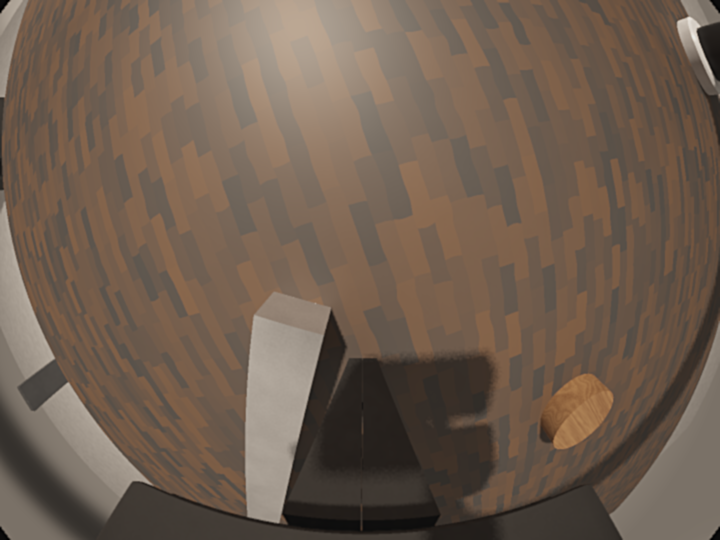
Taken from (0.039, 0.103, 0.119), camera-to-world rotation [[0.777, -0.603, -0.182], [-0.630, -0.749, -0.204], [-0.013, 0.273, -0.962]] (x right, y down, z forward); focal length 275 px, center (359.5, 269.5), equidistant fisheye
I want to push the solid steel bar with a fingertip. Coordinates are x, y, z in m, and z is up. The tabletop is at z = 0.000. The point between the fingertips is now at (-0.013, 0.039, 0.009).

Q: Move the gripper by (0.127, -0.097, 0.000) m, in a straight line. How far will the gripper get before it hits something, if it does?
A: All the way

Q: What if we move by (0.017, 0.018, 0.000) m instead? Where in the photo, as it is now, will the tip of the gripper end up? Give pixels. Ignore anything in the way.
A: (366, 325)
